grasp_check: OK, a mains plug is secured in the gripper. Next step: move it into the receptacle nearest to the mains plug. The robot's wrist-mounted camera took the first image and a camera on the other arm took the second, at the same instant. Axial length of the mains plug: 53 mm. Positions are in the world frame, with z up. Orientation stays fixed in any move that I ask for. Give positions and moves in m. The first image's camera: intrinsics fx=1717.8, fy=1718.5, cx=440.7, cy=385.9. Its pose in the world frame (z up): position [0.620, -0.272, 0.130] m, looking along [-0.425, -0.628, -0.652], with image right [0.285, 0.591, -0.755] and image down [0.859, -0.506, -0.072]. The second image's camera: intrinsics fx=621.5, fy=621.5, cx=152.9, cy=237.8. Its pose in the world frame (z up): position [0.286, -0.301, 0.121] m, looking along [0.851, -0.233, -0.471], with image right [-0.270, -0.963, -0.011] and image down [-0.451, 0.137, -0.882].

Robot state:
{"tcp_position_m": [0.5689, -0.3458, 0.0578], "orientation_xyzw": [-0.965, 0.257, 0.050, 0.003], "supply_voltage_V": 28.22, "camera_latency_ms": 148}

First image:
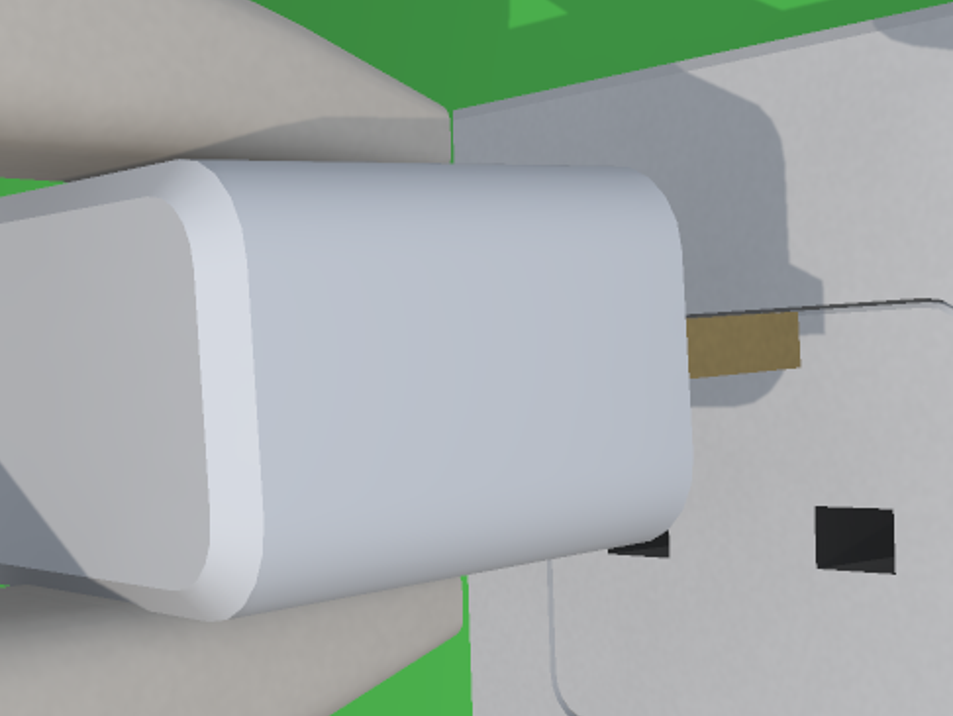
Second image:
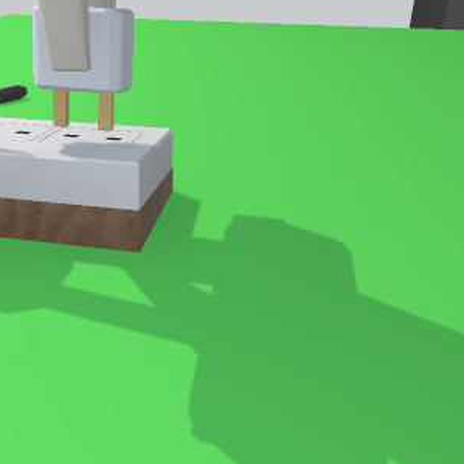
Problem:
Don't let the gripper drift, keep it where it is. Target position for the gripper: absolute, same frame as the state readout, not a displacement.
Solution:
[0.5689, -0.3458, 0.0578]

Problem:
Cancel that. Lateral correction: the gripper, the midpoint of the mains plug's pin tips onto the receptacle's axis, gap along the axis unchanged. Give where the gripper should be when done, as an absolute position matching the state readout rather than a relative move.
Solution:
[0.5826, -0.3524, 0.0563]
